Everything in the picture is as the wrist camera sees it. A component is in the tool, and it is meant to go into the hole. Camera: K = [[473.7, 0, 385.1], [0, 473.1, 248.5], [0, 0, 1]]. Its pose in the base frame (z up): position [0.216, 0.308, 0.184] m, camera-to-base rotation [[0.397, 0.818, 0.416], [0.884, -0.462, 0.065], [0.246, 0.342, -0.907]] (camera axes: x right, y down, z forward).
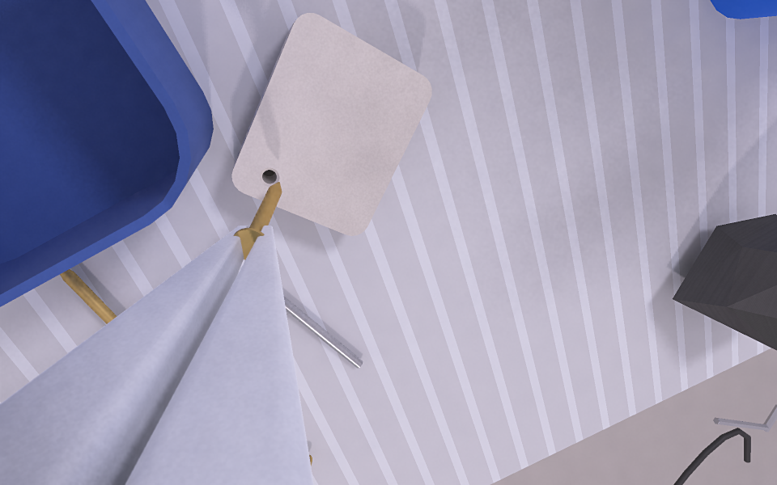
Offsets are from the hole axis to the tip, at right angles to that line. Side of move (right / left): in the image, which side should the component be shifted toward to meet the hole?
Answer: Left

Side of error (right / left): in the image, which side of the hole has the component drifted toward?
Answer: Right

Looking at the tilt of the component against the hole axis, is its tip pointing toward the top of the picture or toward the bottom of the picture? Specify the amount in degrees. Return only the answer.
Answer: up, 12°

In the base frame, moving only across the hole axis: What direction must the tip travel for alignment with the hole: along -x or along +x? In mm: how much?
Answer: -x, 1.8 mm

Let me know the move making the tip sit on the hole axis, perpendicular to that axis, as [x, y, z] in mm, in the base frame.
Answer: [-1.8, -2.3, 0.0]

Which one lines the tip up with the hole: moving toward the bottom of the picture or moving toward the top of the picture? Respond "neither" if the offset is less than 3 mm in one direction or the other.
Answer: neither

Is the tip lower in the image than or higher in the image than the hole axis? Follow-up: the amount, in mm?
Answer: lower, 0.7 mm

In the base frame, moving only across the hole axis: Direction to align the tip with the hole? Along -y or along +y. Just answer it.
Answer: -y

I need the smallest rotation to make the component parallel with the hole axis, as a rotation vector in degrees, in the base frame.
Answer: [-18, -5, 0]

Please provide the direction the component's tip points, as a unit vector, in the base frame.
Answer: [-0.08, 0.30, -0.95]

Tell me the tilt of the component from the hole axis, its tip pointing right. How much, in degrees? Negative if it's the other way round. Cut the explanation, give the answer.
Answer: 14

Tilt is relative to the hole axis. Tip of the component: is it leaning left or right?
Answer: Right.

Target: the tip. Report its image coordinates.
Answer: [279, 182]

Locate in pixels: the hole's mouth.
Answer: [269, 177]

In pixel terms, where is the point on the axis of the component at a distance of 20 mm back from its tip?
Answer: [266, 210]

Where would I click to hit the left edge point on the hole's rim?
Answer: [262, 177]

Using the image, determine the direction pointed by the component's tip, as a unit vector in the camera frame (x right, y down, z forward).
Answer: [0.00, -0.53, 0.85]

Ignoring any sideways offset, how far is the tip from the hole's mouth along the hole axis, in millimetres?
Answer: Can't tell exactly when looking along the axis: about 0 to 11 mm. A side view would settle it.

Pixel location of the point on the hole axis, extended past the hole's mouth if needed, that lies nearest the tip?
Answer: [270, 181]

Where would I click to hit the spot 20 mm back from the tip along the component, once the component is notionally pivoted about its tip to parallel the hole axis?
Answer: [281, 197]

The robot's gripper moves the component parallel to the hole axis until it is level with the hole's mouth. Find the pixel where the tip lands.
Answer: [278, 178]

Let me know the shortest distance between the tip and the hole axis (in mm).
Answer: 2.9 mm

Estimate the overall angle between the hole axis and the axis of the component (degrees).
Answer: 18°
